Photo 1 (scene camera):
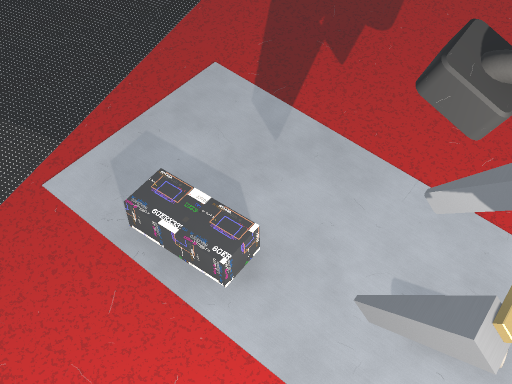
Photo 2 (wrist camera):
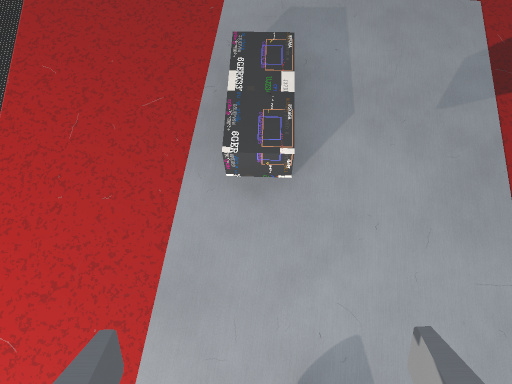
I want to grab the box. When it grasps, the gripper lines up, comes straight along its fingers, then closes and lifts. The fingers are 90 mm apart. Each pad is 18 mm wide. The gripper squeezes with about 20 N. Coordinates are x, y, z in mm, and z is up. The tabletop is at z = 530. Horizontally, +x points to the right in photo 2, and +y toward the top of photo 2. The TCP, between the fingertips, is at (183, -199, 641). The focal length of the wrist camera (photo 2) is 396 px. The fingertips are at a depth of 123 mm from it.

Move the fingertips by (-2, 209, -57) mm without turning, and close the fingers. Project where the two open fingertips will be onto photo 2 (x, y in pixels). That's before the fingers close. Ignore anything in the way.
(191, 16) and (327, 13)

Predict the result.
The fingers miss it, and close on air.

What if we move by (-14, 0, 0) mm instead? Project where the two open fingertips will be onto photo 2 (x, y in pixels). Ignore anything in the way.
(74, 348) and (364, 345)
